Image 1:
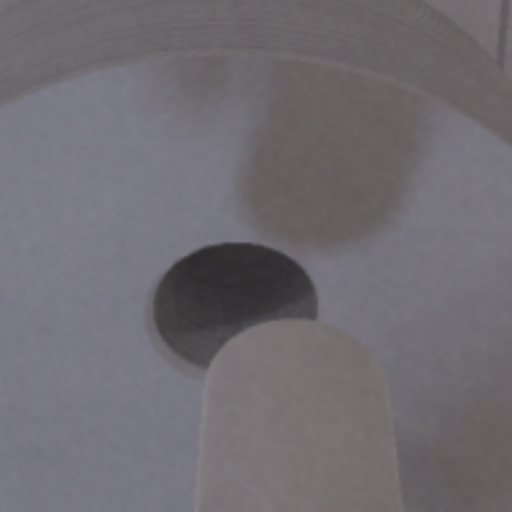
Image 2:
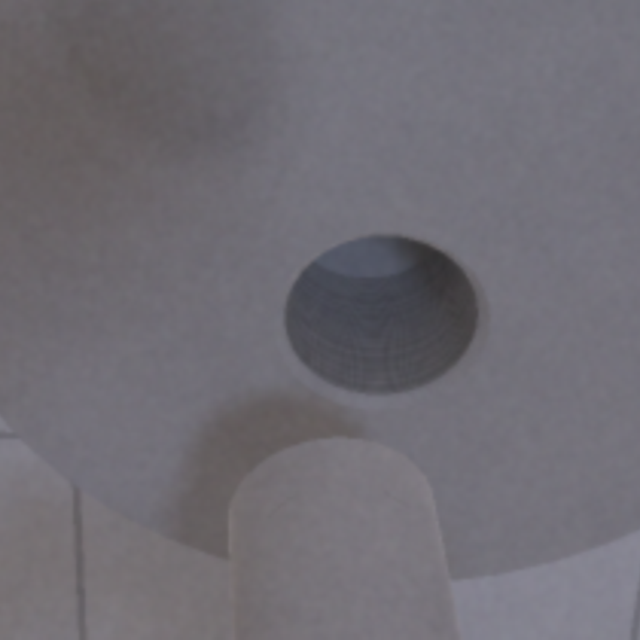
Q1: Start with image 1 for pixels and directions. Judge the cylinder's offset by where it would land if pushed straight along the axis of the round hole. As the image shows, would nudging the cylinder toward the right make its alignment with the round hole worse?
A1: Yes

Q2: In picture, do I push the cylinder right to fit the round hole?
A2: No

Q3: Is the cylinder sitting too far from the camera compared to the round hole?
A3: No

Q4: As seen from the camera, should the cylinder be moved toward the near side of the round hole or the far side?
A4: far

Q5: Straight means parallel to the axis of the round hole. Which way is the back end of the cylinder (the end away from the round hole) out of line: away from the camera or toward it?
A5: Toward it

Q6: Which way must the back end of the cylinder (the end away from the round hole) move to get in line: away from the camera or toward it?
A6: Away from the camera

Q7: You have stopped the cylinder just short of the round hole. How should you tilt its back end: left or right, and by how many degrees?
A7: Right, 3.5°
